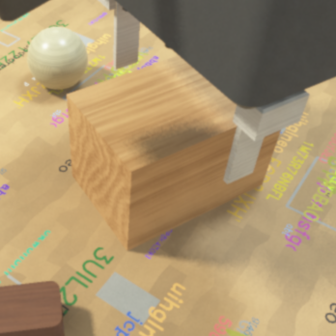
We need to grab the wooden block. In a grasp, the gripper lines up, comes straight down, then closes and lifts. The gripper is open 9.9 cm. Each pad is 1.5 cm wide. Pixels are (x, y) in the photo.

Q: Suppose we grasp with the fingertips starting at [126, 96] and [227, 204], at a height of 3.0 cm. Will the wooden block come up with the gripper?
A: Yes.
